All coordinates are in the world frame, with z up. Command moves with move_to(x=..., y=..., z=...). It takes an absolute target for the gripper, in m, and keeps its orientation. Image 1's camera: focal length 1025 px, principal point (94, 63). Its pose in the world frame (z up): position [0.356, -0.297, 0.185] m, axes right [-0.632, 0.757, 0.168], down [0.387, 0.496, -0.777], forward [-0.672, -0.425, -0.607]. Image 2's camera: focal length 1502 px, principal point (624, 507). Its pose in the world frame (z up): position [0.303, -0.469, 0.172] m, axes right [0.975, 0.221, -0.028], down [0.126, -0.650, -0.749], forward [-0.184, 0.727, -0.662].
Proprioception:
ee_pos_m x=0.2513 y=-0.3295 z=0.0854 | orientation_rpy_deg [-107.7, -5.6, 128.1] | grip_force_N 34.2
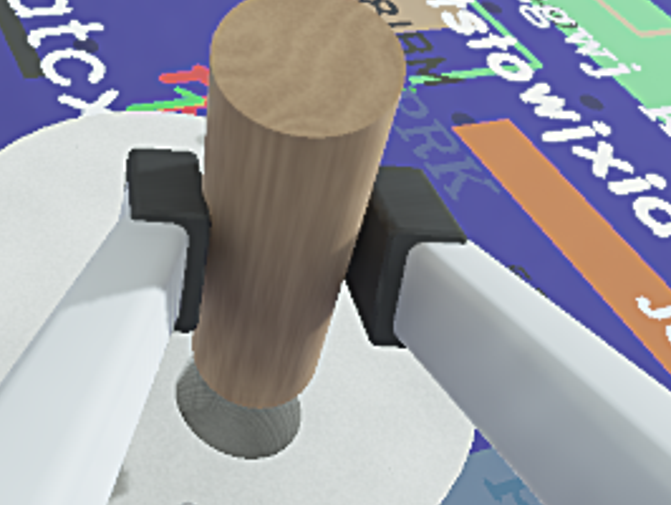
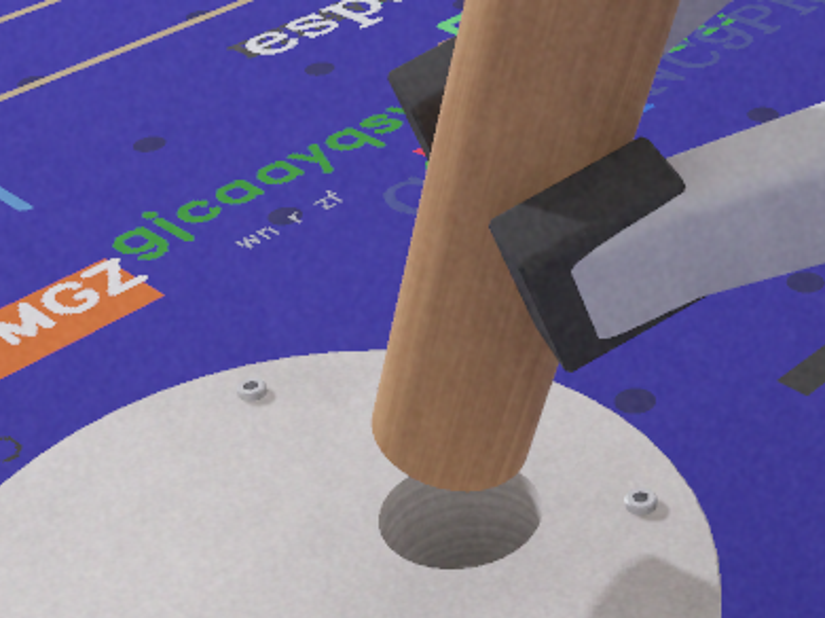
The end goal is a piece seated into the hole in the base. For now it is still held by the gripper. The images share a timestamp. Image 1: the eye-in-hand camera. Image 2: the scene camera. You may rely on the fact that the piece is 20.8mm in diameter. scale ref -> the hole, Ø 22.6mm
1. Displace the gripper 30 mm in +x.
move_to(x=0.2813, y=-0.3295, z=0.0854)
